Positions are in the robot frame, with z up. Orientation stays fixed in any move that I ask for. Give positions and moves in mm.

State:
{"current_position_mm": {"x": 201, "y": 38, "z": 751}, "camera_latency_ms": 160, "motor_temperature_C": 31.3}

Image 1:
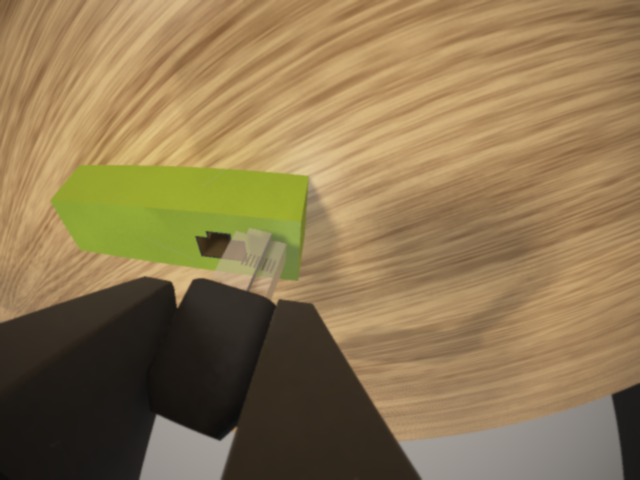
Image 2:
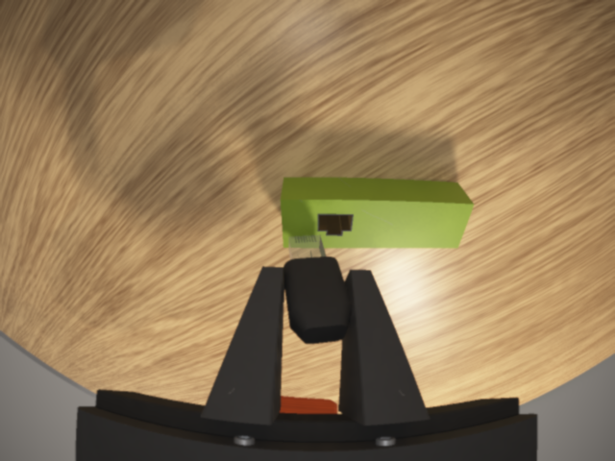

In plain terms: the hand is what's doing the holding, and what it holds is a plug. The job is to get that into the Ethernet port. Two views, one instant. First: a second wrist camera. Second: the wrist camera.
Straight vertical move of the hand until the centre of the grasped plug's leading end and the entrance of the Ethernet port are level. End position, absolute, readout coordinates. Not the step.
{"x": 201, "y": 38, "z": 748}
